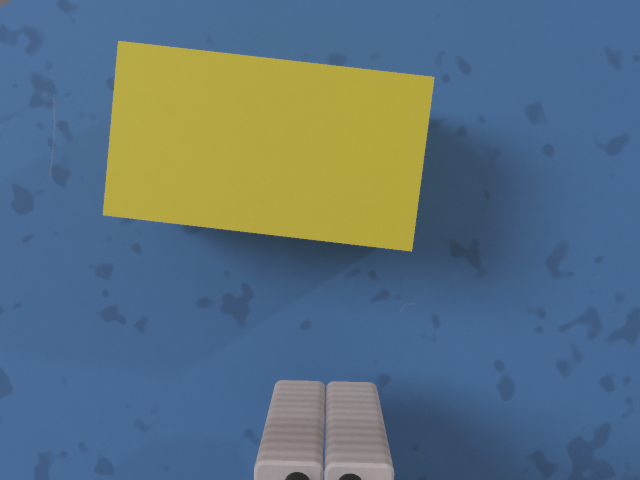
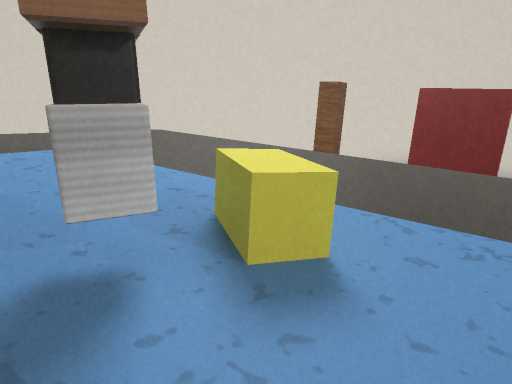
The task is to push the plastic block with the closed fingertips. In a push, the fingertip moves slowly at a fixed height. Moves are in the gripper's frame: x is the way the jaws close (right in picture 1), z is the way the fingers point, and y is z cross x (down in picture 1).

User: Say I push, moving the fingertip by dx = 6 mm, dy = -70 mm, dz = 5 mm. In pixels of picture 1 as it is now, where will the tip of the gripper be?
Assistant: (360, 116)

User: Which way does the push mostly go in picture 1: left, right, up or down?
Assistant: up

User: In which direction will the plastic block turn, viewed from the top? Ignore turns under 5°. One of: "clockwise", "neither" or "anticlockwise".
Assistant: anticlockwise

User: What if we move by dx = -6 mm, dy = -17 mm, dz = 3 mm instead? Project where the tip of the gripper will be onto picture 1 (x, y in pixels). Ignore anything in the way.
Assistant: (300, 356)
